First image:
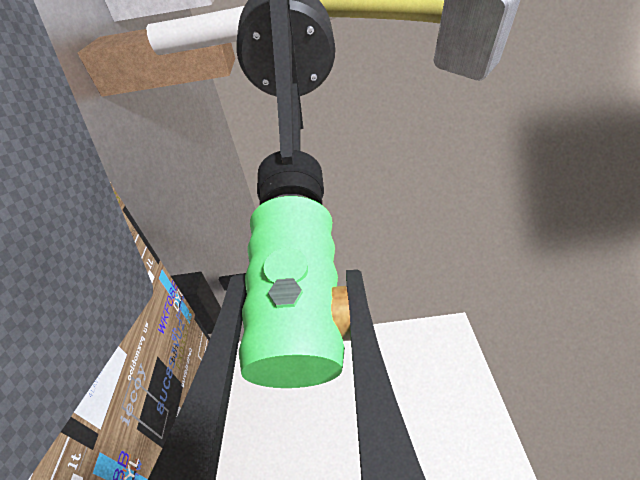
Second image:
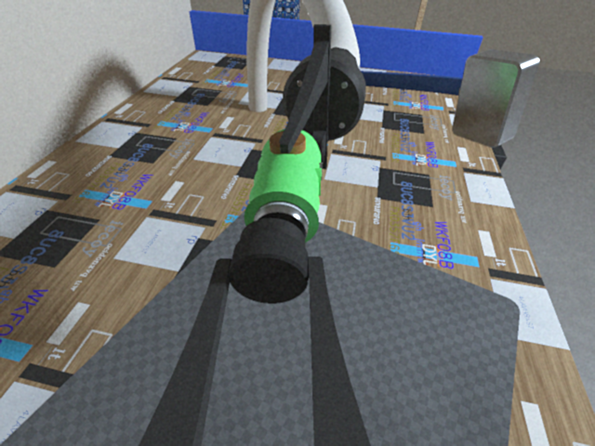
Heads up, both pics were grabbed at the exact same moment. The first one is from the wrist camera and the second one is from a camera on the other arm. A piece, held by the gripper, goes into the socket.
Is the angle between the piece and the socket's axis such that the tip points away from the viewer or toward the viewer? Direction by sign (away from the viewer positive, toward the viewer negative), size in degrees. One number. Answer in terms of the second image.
-1

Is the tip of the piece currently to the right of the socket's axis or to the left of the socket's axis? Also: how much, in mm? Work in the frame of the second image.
3 mm right

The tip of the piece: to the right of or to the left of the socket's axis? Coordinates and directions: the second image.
Right

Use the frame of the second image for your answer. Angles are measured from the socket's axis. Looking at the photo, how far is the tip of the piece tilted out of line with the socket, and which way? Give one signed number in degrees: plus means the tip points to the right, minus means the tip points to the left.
-2°

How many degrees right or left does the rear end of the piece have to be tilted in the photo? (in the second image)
2° left.
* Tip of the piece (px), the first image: [291, 213]
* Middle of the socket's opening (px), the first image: [291, 207]
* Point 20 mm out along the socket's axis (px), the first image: [292, 239]
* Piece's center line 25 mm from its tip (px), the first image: [291, 255]
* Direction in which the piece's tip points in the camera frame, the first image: [-0.05, -0.79, 0.62]
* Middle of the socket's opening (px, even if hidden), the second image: [272, 241]
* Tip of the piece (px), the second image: [279, 232]
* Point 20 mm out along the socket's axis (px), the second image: [276, 214]
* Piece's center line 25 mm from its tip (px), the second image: [284, 200]
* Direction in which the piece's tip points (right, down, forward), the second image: [-0.07, 0.67, -0.74]
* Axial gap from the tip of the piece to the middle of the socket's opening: 6 mm
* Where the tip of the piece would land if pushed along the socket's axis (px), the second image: [278, 241]
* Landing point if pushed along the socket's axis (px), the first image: [290, 203]
